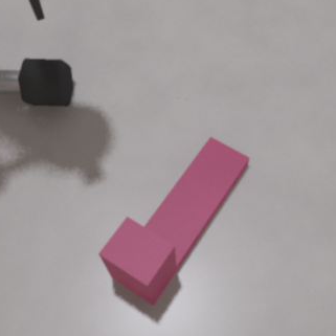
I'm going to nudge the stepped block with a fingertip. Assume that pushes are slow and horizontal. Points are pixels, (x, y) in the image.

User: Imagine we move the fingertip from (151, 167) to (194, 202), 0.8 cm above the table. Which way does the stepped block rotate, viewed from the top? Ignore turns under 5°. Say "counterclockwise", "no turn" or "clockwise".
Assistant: clockwise
